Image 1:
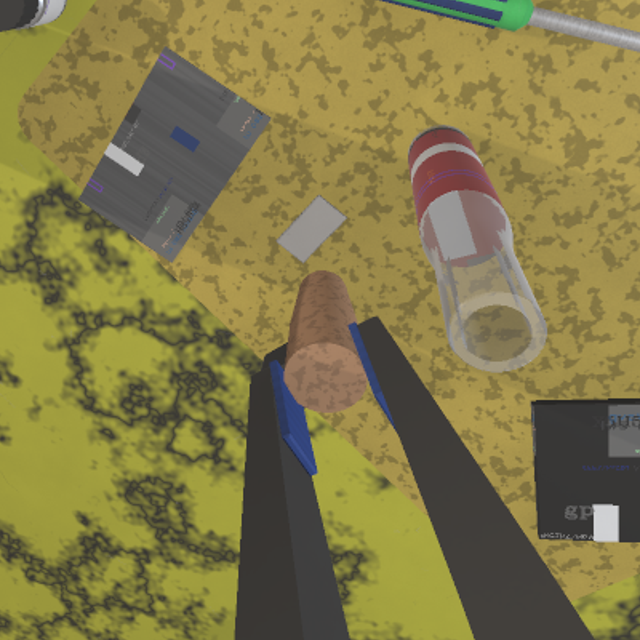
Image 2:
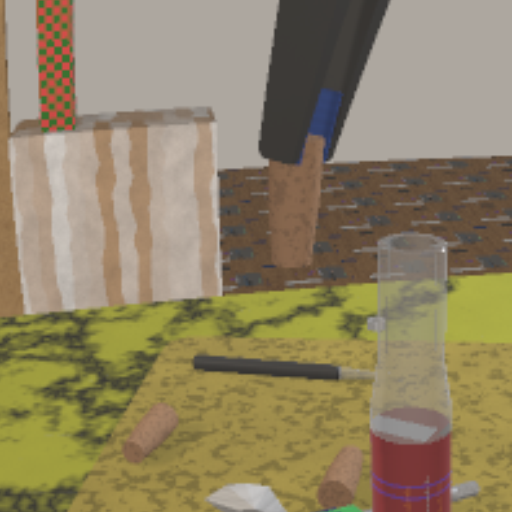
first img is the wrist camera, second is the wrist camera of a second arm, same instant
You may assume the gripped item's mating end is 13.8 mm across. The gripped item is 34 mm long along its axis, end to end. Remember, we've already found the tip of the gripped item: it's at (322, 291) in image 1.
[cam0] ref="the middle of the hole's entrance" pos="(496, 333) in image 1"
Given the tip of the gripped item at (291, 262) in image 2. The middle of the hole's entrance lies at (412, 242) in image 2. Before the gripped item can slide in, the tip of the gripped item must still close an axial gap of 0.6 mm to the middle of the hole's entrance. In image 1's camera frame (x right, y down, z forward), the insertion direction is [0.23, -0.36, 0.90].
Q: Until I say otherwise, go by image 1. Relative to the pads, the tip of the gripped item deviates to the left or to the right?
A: Right
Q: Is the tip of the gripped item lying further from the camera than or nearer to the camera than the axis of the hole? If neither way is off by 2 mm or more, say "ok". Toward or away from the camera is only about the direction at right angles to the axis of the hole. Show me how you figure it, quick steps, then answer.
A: Image 1: tip at (322, 291), hole at (496, 333)
Image 2: tip at (291, 262), hole at (412, 242)
Let g be the gap along the axis, d the offset away from image 1's camera, and s the offset to the right in image 1
s ≈ -36.0 mm
In image 1 it looks -16.6 mm out along the axis: 0.54 g + 0.82 d + 0.18 s = -16.6
In image 2 it looks -5.4 mm out along the axis: 0.95 g - 0.19 d + 0.23 s = -5.4
Solving: g = 0.5 mm, d = -12.7 mm
Answer: Nearer
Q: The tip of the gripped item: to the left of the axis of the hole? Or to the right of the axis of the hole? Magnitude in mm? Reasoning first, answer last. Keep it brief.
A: Tip at (322, 291), hole at (496, 333)
Gap along the axis ≈ 0.6 mm
Pushed straight in, it lands at (323, 290)
Its miss has a component of 168.8 px to the left
Scale that way ≈ 4.69 px/mm
Offset = 168.8 / 4.69 = 36.0 mm
Answer: Left, 36.0 mm
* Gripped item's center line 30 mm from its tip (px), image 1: (324, 367)
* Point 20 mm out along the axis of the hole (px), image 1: (514, 390)
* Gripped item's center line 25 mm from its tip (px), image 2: (295, 169)
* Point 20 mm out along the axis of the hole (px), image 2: (414, 174)
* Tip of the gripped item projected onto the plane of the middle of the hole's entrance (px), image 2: (291, 264)
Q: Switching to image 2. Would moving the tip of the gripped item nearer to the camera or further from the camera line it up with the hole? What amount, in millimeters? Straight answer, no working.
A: Further, 18.0 mm
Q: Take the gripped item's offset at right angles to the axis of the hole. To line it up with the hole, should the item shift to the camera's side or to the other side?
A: the other side
